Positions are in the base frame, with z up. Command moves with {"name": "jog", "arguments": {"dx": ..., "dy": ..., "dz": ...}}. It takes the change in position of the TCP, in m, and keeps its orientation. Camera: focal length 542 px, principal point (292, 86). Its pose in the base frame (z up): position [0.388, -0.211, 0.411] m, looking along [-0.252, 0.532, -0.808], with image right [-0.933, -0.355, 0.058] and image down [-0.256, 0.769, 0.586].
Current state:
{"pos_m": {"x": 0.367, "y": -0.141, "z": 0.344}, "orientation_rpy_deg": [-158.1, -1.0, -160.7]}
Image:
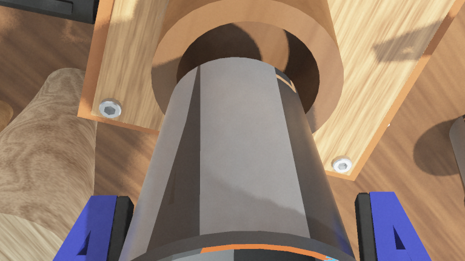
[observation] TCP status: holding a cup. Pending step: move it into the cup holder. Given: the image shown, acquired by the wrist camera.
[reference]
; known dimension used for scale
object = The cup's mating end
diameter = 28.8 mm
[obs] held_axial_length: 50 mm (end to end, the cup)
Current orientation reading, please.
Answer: [-158.1, -1.0, -160.7]

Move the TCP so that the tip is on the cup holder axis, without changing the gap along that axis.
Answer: {"name": "jog", "arguments": {"dx": -0.002, "dy": -0.003, "dz": 0.000}}

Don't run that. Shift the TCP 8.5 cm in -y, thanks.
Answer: {"name": "jog", "arguments": {"dx": 0.000, "dy": -0.085, "dz": 0.000}}
